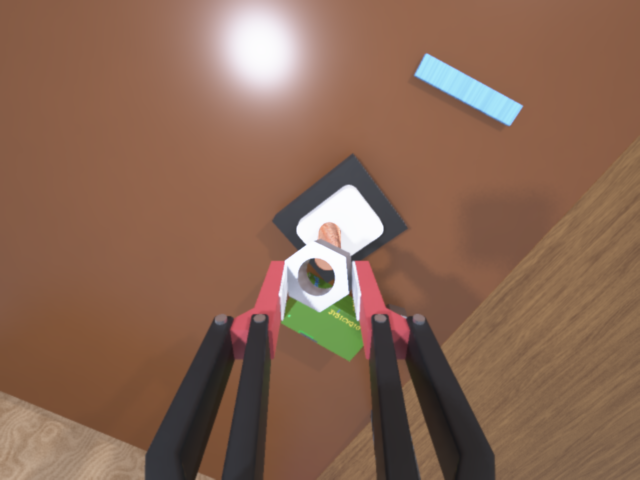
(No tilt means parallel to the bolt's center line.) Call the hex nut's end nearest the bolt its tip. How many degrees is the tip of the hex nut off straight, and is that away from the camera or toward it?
16°, away from the camera
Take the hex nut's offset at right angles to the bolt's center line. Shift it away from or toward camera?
Away
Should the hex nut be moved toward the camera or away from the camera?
away from the camera
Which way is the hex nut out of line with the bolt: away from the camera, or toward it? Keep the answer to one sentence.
It is out of line toward the camera.
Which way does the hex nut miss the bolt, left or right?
left
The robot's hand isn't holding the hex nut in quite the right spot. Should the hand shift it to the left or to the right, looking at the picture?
It should shift it to the right.
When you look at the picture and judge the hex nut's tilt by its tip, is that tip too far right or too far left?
The tip is too far right.
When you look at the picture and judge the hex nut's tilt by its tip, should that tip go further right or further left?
The tip should go further left.
